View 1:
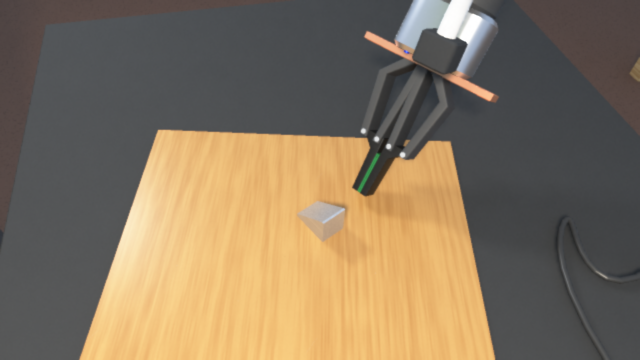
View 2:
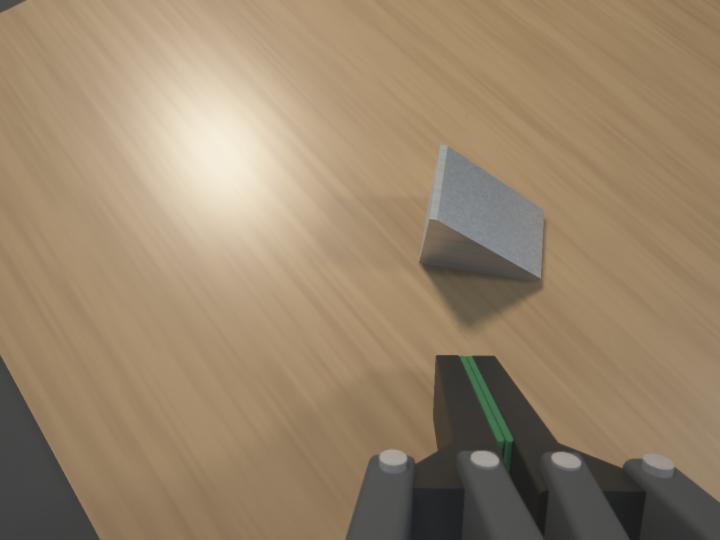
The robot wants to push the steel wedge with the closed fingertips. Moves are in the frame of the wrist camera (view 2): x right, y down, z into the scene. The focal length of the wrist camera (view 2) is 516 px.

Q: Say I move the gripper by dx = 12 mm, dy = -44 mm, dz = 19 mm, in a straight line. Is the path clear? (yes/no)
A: no
